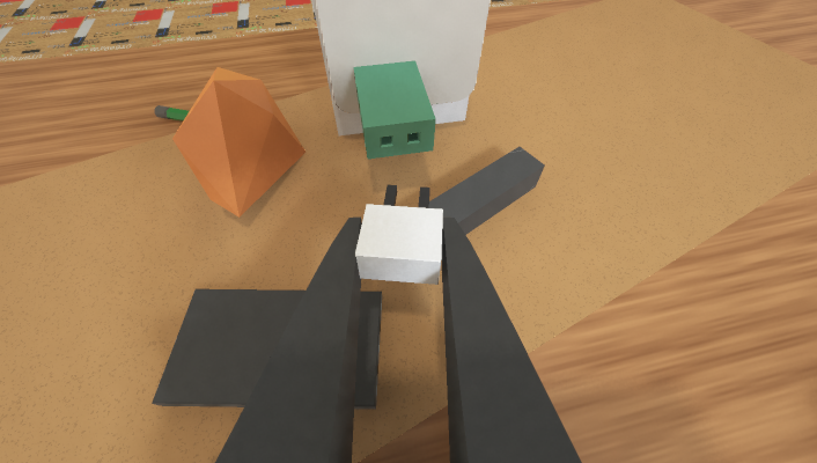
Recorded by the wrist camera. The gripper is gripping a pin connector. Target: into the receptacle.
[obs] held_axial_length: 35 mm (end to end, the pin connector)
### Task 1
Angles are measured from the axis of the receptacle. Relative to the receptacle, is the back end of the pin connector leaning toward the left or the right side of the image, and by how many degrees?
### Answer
Toward the left side, 15 degrees
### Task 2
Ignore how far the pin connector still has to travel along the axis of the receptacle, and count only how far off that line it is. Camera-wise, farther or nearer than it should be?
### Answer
Nearer
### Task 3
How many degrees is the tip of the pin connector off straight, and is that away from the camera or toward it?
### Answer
9°, away from the camera
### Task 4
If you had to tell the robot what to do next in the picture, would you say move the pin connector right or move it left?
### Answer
I'd say move it right.
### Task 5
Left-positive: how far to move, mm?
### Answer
-1.6 mm
